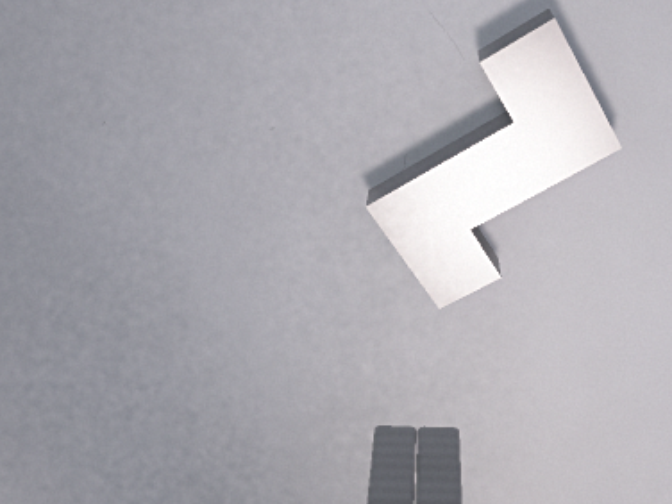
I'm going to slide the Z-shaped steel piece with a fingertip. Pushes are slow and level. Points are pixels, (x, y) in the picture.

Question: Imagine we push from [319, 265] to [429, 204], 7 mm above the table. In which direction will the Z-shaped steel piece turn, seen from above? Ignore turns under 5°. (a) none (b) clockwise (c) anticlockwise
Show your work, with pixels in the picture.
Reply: In the picture, it goes mostly right.
The center of mass is at [490, 169].
The push's line passes through the center of mass.
Pushing right, through the center of mass, slides it with almost no turn.
Answer: a
